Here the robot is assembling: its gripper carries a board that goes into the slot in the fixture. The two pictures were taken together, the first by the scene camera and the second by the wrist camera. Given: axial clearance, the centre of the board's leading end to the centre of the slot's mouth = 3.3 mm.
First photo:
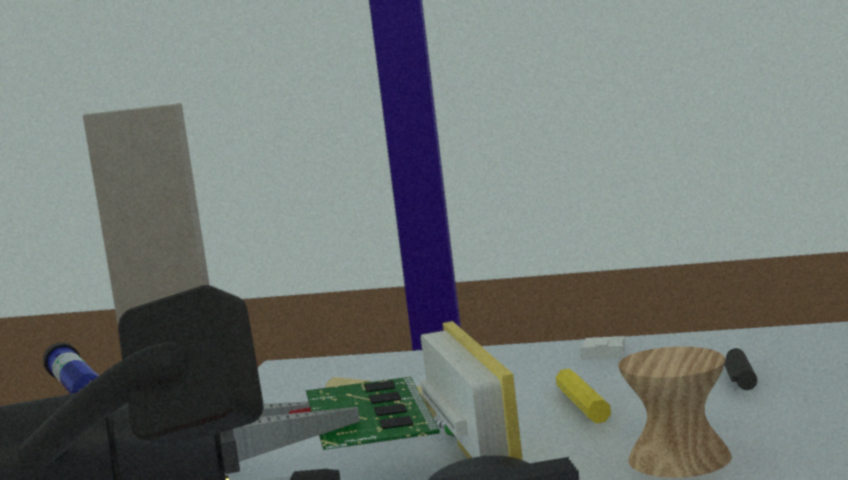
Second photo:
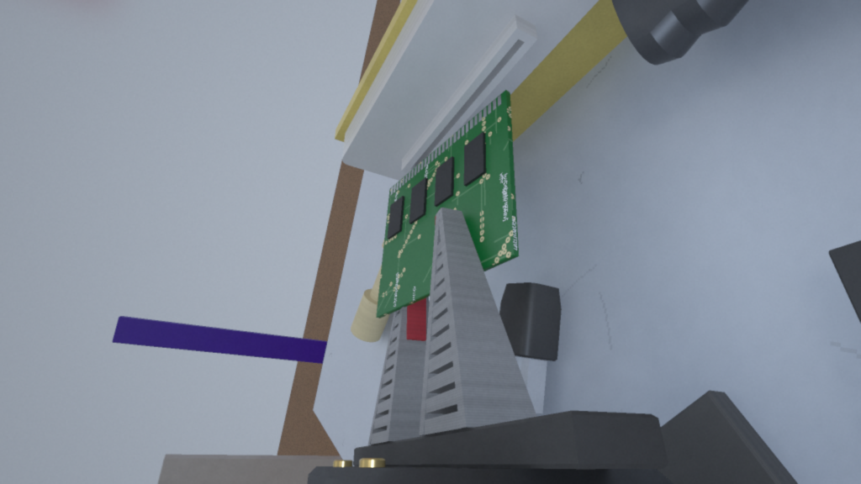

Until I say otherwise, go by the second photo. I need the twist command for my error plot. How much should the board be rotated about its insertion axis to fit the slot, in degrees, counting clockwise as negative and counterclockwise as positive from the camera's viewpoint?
7°
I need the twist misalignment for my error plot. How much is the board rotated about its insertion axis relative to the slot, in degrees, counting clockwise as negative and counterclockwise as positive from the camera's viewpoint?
-7°
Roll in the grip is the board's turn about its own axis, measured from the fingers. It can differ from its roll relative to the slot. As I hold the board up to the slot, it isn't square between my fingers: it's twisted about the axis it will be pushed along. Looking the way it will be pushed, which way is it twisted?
Clockwise
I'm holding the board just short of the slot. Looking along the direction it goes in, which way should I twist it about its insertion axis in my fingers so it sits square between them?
Counterclockwise
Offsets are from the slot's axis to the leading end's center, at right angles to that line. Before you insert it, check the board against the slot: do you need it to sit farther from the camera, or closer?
Closer
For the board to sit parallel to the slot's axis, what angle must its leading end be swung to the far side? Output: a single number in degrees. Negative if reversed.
-1
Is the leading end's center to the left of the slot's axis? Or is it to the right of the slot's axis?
Left
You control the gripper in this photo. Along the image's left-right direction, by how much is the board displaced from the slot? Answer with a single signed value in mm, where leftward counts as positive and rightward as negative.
+5.6 mm
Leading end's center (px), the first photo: (424, 403)
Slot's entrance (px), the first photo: (437, 407)
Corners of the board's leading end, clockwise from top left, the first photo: (411, 377), (439, 429), (439, 432), (411, 380)
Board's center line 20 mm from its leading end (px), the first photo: (382, 409)
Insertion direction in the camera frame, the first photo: [0.97, -0.15, 0.19]
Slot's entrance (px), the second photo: (457, 117)
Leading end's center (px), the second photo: (440, 147)
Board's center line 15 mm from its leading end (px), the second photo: (438, 184)
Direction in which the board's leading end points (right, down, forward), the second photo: [0.04, -0.89, 0.46]
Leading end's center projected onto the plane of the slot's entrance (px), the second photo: (440, 139)
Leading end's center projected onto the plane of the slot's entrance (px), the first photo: (431, 402)
